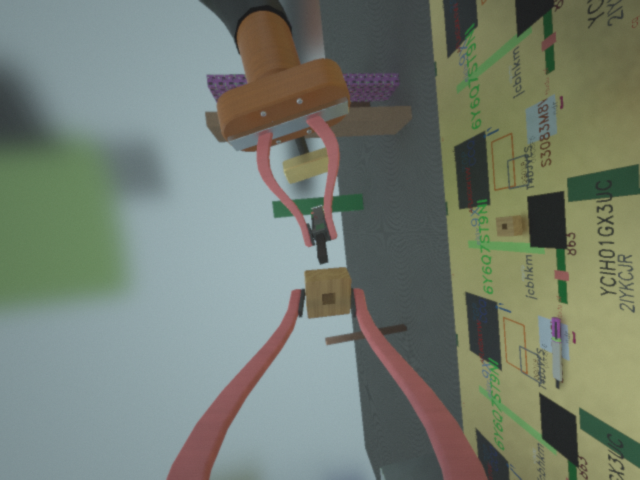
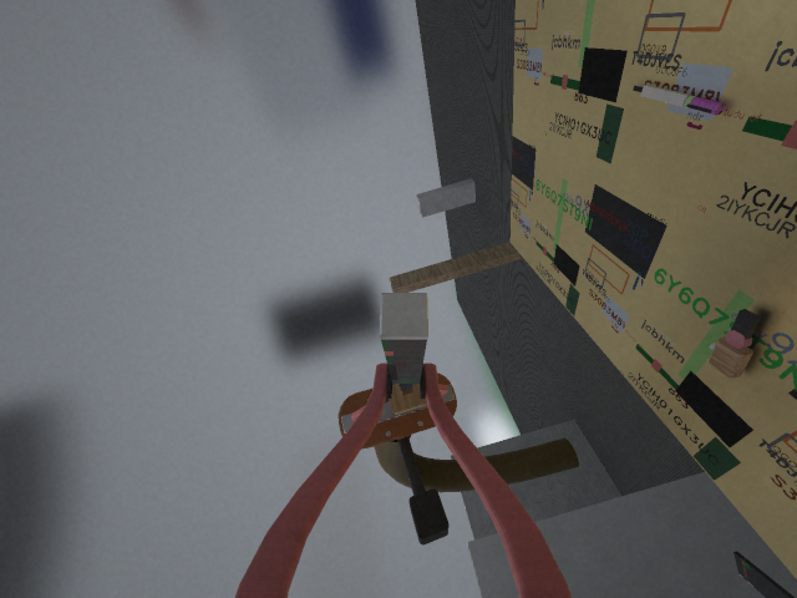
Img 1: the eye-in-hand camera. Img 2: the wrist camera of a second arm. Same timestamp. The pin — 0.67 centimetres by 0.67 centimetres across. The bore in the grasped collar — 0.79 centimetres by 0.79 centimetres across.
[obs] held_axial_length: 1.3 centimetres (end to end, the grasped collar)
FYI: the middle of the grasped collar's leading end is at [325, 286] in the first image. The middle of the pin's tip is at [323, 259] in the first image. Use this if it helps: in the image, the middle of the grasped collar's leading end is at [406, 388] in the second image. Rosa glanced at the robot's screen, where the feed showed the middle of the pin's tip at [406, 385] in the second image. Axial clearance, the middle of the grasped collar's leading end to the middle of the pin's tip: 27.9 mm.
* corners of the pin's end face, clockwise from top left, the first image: [317, 257], [326, 254], [328, 262], [320, 265]
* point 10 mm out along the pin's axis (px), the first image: [323, 267]
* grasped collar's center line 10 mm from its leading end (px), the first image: [328, 295]
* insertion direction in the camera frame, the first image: [-0.07, -0.43, 0.90]
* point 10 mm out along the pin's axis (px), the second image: [406, 388]
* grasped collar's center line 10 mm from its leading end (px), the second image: [407, 390]
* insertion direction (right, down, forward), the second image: [0.00, -0.43, -0.90]
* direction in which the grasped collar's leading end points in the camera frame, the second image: [-0.09, -0.42, -0.90]
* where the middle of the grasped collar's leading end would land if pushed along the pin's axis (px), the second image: [405, 380]
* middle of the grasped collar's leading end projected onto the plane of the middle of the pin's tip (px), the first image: [323, 263]
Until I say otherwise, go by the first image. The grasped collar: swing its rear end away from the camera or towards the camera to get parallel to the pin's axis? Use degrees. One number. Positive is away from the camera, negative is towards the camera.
1
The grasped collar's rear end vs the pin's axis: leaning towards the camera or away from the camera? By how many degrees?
1° towards
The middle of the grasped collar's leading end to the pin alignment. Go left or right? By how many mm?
0.0 mm
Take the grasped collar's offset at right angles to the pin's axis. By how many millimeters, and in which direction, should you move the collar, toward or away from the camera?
2.8 mm toward the camera
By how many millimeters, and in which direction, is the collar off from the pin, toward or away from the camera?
2.8 mm away from the camera
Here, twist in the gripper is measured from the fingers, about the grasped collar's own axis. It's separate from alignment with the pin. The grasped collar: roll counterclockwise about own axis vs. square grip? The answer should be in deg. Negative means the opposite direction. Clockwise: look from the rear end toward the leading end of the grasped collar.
0
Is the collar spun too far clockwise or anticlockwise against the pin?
clockwise
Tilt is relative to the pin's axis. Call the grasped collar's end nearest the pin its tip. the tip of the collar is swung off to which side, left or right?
left
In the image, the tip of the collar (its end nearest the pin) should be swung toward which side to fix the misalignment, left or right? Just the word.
right
